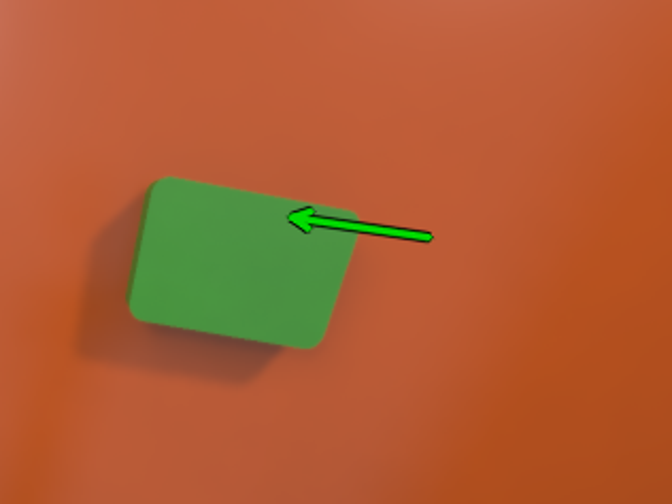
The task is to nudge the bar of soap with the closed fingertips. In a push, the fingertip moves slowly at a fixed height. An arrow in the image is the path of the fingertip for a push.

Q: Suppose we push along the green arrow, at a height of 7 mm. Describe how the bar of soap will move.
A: It slides, and turns counterclockwise by about 15° (seen from above).
